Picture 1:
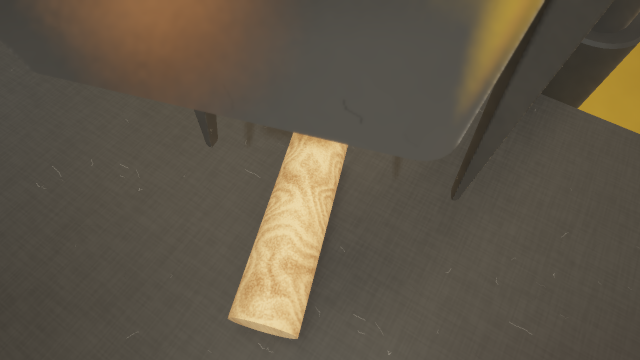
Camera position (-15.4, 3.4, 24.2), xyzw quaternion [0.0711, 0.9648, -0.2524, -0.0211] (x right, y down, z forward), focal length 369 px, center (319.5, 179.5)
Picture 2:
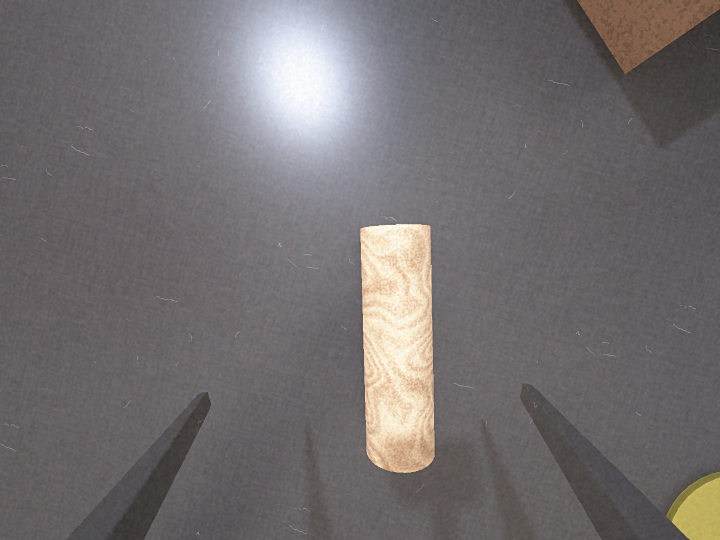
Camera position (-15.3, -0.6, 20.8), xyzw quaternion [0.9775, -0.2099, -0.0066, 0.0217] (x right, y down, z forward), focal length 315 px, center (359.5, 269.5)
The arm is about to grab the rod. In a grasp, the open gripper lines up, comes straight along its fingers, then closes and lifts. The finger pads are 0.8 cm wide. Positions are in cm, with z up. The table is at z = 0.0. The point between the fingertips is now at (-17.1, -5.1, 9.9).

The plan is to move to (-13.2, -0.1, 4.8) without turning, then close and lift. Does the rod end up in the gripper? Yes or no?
No

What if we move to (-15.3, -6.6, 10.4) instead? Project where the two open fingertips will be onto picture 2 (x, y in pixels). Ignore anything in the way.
(271, 422) and (597, 414)

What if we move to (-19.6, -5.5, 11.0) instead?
(128, 455) and (471, 447)

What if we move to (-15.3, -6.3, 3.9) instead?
(303, 355) and (506, 350)
